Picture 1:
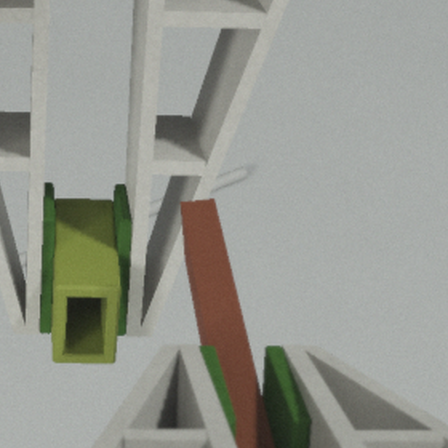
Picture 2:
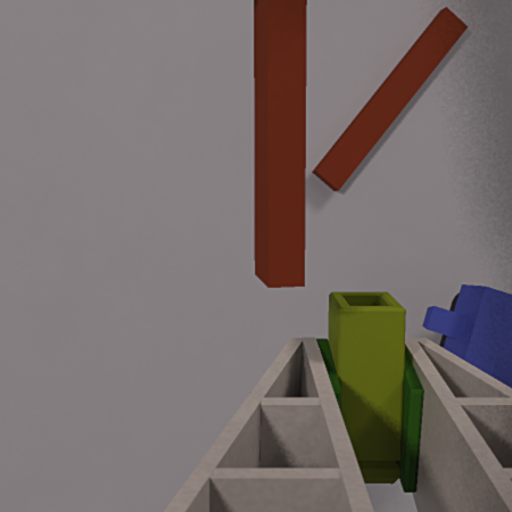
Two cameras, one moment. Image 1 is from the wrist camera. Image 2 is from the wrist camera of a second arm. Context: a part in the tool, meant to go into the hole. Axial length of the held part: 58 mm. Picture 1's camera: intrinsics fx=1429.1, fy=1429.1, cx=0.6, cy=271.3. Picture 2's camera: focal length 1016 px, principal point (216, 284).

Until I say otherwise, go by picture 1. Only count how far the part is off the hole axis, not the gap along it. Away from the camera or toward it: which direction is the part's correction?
Away from the camera.

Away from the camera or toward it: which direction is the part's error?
Toward the camera.

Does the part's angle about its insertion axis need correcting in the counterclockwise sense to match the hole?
No.

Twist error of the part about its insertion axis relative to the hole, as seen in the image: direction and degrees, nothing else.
counterclockwise 8°

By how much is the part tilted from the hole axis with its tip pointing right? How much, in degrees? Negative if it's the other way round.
-1

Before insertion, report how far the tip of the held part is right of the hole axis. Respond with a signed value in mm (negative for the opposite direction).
15.6

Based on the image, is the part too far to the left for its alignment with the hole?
No

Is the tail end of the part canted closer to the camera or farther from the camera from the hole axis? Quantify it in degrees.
closer, 2°

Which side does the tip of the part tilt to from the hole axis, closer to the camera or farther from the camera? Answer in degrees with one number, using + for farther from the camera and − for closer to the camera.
2

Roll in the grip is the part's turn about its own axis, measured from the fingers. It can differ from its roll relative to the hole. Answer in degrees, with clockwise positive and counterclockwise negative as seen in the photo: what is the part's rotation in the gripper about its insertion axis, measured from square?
-7°

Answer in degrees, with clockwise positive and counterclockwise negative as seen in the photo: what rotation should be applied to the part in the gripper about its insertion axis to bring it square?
+7°

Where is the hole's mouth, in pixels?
(85, 327)

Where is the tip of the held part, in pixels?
(199, 229)

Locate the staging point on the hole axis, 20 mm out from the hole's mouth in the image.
(89, 423)

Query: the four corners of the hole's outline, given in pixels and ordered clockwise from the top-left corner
(67, 297), (107, 298), (103, 355), (64, 354)

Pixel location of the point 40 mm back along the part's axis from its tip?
(242, 430)

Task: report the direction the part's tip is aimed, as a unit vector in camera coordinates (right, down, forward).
[0.01, -0.52, 0.85]

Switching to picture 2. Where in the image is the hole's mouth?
(365, 299)

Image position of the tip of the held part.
(278, 280)

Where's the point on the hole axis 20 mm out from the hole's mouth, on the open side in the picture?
(369, 149)

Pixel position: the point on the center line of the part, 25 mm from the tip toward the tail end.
(279, 57)

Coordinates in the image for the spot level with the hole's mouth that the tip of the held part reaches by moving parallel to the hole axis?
(278, 328)

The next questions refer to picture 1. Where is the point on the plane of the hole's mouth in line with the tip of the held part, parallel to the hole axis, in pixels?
(195, 205)

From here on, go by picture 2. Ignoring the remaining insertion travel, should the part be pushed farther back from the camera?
Yes.

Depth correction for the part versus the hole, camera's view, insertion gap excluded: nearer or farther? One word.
farther
